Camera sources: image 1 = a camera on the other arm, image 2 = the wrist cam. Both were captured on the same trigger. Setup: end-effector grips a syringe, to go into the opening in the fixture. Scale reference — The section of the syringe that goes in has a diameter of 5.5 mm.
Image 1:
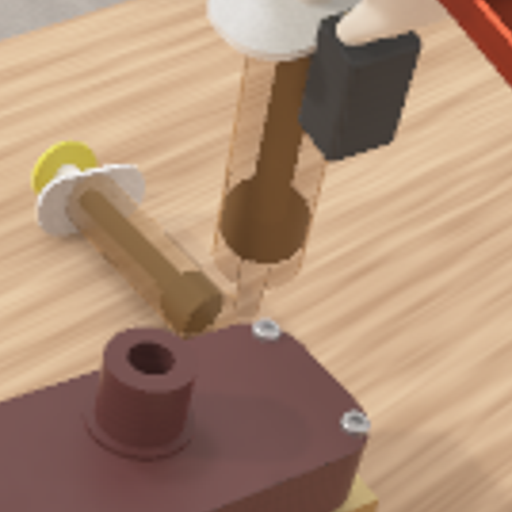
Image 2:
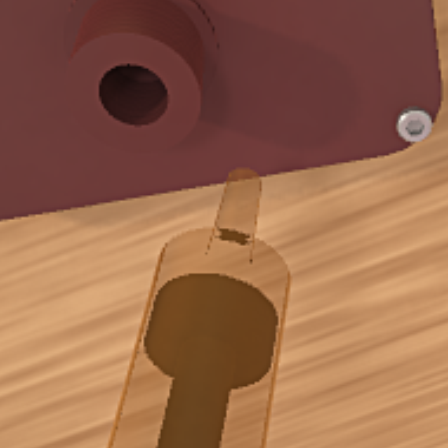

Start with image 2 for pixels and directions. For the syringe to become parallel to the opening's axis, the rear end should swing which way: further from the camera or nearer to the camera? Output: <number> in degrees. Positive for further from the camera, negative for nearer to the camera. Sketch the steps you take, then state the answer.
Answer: If it were straight, the syringe would be seen about 31° from end-on
It's seen about 44° from end-on
Its rear end leans 44 - 31 = 13° further from the camera, so its leading end points nearer to the camera
Answer: -13
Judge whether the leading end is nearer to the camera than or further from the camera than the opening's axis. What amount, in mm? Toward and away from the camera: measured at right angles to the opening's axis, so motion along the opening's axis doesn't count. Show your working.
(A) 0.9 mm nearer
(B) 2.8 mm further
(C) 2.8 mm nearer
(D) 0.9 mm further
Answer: Image 2: leading end at (245, 180), opening at (133, 95)
Image 1: leading end at (245, 309), opening at (151, 358)
Let g be the gap along the axis, d the offset away from image 2's camera, and s the offset to the right in image 2
s ≈ 15.4 mm
In image 2 it looks 7.2 mm out along the axis: 0.46 g + 0.88 d - 0.1 s = 7.2
In image 1 it looks 12.1 mm out along the axis: 0.75 g - 0.63 d + 0.23 s = 12.1
Solving: g = 13.7 mm, d = 2.8 mm
Answer: B
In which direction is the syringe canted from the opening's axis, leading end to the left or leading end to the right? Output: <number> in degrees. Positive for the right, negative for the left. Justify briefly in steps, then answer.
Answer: Leading end at (245, 180)
30 mm back along its center line: (207, 358)
If it were straight, that would be at (245, 322)
The difference has a component of 32.0 px to the left
At about 9.14 px/mm, that's 32.0 / 9.14 = 3.5 mm
Its rear end leans asin(3.5 / 30) = 7° that way, so its leading end points to the right
Answer: 7
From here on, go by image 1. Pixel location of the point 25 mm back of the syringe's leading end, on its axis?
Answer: (263, 224)
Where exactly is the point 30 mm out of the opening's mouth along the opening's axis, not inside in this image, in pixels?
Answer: (175, 233)
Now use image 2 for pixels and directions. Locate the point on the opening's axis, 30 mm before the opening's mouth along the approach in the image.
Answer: (111, 215)
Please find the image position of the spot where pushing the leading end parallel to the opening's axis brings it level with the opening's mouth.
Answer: (245, 130)
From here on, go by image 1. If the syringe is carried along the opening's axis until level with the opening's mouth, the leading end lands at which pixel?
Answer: (232, 364)
